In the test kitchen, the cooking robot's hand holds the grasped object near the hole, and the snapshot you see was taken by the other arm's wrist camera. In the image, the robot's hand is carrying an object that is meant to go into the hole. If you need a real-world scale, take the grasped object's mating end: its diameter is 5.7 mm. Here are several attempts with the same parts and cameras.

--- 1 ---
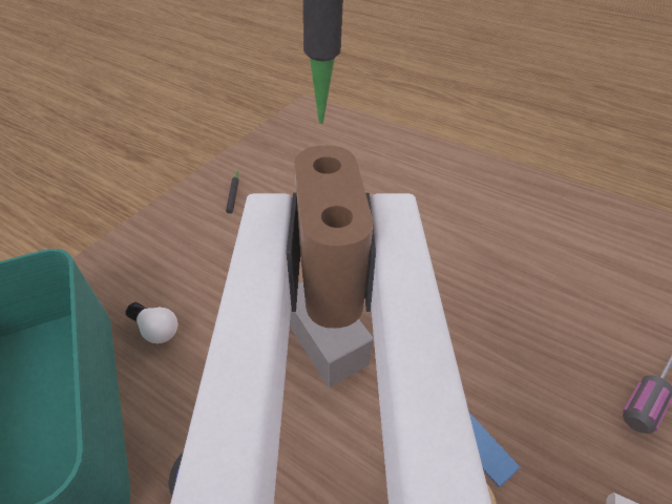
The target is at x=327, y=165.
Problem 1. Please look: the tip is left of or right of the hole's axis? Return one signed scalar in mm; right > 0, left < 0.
-1.5
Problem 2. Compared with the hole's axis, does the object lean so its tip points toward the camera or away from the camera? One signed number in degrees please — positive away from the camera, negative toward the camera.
0.1
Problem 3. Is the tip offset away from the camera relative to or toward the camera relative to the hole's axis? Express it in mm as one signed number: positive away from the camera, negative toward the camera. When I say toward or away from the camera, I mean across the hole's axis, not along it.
2.0
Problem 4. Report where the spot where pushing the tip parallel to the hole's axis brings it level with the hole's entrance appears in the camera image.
x=321, y=160
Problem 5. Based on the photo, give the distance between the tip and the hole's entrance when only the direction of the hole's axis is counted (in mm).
11.3 mm

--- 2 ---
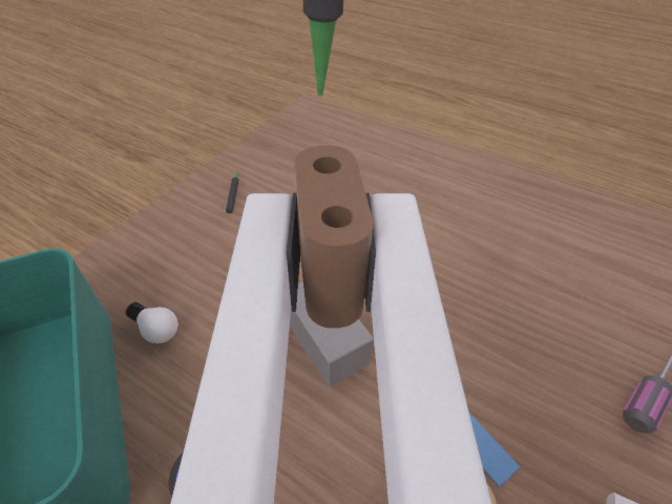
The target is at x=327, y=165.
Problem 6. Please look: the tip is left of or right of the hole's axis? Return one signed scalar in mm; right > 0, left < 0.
-1.6
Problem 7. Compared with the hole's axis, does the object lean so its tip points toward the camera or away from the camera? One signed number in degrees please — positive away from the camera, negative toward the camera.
-1.7
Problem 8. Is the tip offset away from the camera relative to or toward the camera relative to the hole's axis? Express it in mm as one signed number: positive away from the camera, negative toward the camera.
0.2
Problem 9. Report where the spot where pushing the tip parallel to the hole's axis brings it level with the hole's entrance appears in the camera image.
x=320, y=164
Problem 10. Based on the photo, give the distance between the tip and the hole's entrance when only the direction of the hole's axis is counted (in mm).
19.5 mm

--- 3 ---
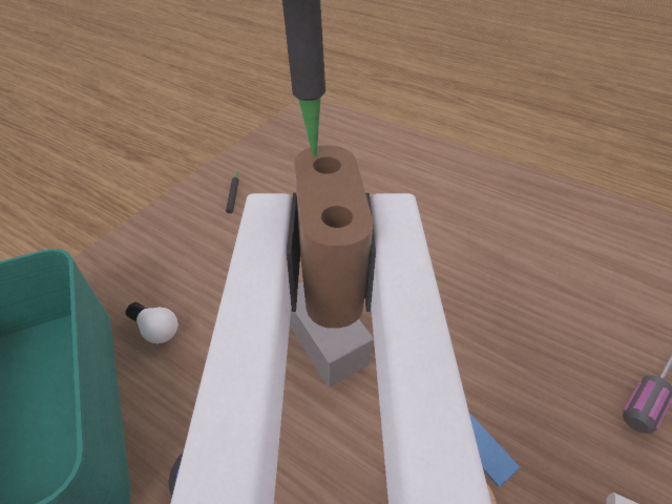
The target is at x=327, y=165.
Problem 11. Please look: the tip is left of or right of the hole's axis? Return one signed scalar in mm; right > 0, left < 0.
-3.2
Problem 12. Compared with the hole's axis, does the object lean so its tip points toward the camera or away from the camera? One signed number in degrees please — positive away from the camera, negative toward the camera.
-5.0
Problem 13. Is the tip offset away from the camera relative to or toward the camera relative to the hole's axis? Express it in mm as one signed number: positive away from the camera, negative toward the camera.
3.7
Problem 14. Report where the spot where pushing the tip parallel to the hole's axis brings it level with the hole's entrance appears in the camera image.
x=314, y=156
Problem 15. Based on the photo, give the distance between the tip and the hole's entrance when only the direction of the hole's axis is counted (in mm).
0.2 mm

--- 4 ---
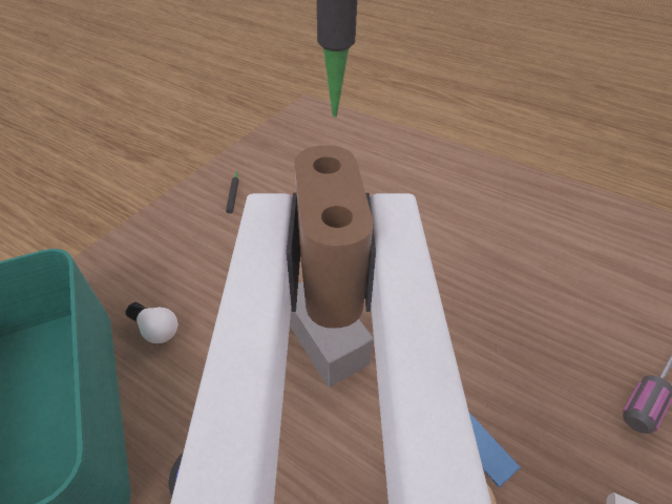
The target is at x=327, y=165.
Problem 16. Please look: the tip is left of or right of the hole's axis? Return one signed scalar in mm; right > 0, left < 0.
1.8
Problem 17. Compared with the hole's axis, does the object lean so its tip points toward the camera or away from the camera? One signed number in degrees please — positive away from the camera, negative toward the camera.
0.1
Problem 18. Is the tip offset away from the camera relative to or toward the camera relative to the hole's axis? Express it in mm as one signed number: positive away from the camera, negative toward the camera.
0.8
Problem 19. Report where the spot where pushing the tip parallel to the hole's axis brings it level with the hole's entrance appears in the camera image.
x=333, y=163
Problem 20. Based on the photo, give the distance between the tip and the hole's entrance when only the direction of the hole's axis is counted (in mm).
13.9 mm

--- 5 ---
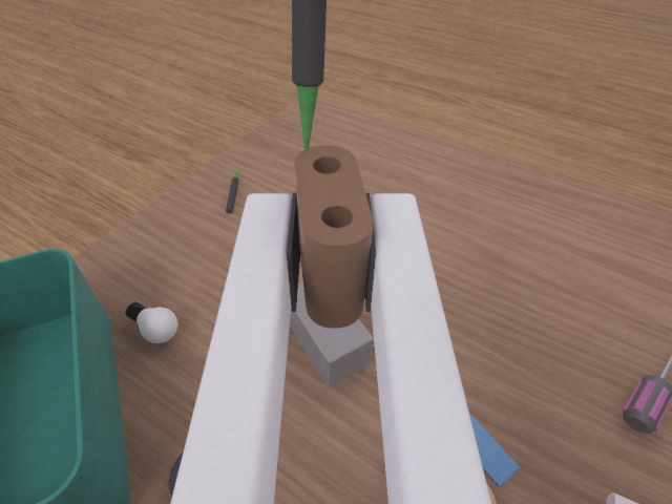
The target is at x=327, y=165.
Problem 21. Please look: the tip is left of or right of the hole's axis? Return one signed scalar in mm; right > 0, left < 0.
-5.4
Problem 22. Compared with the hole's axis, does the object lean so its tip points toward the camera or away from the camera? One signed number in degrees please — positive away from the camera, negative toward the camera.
-16.9
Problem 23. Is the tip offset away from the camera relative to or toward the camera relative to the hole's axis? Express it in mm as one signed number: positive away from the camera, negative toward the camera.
6.8
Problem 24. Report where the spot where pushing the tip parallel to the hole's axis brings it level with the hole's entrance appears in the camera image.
x=306, y=150
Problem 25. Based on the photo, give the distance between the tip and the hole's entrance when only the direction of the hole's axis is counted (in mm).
0.3 mm

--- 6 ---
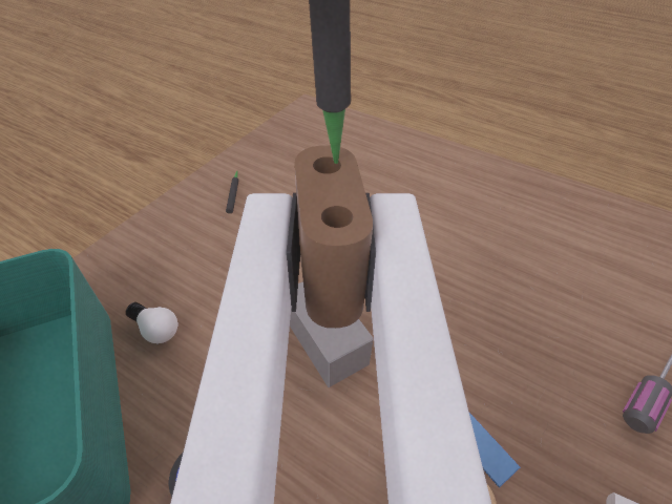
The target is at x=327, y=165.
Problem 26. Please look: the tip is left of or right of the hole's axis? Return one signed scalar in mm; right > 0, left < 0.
2.4
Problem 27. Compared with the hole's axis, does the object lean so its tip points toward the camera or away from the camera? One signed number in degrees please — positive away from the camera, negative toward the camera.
2.4
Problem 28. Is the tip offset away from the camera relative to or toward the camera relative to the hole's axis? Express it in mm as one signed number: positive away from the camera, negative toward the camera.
1.1
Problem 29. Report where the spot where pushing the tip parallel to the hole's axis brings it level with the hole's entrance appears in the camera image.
x=336, y=162
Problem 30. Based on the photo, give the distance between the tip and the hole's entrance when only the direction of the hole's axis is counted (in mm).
0.2 mm

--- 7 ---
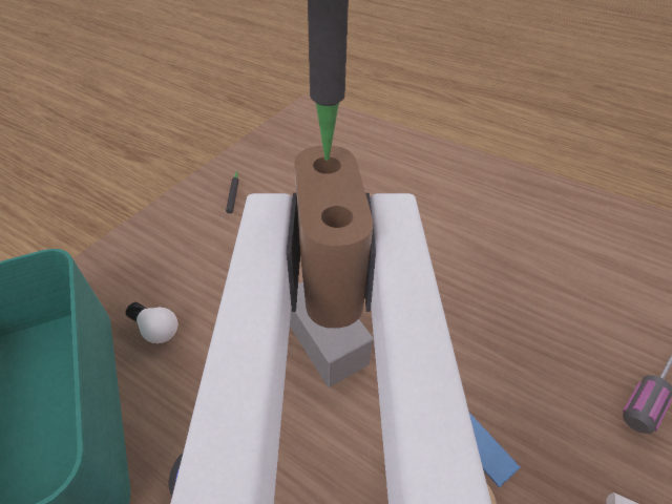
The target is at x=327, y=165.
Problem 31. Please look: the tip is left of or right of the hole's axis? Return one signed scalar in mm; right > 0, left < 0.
0.0
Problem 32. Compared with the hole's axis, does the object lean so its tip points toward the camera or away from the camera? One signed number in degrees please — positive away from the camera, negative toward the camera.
0.0
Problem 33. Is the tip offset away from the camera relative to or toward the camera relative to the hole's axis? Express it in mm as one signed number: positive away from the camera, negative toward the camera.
0.0
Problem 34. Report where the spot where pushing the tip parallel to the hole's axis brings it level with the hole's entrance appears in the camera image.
x=327, y=165
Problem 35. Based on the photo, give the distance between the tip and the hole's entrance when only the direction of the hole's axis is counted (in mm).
1.9 mm

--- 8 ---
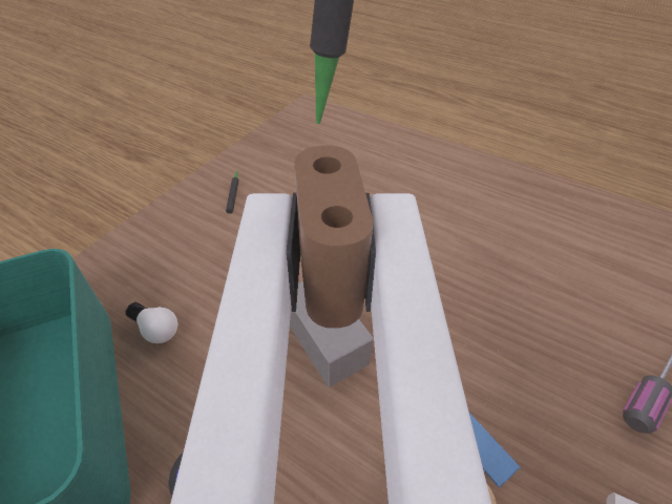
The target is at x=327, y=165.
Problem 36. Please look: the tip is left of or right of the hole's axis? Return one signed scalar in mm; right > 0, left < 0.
-2.2
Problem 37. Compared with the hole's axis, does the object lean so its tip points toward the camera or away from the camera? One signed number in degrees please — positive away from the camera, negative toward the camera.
-6.0
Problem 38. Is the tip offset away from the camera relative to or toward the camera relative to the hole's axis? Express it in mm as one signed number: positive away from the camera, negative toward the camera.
2.3
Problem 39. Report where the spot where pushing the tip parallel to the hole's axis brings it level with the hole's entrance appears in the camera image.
x=318, y=159
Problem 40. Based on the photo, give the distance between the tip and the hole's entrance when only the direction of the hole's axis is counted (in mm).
11.0 mm
